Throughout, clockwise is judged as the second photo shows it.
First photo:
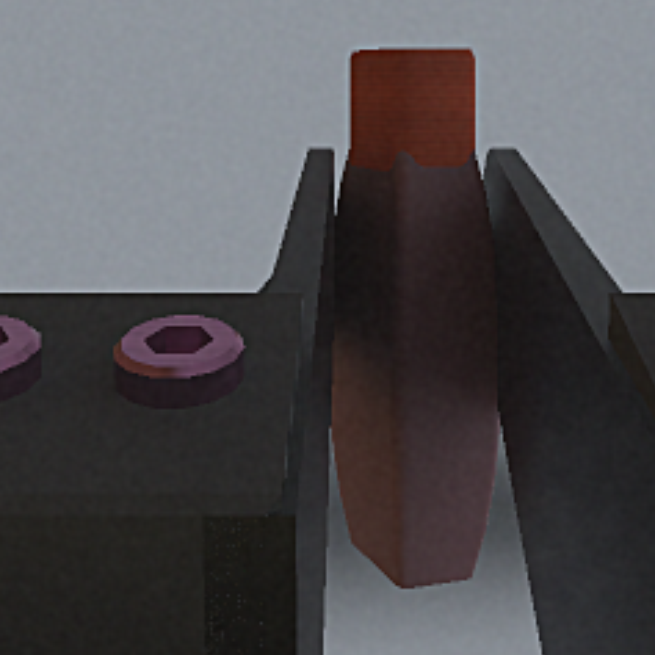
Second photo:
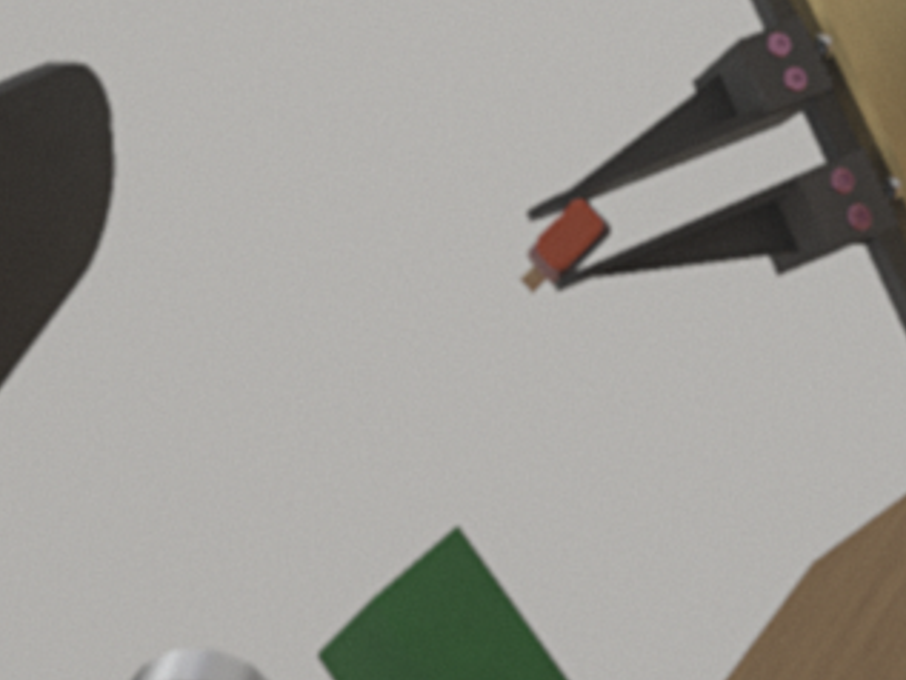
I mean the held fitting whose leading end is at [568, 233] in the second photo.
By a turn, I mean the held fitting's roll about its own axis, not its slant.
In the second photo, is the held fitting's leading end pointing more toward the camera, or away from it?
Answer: Toward

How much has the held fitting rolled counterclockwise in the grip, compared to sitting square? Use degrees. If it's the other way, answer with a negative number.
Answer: 21
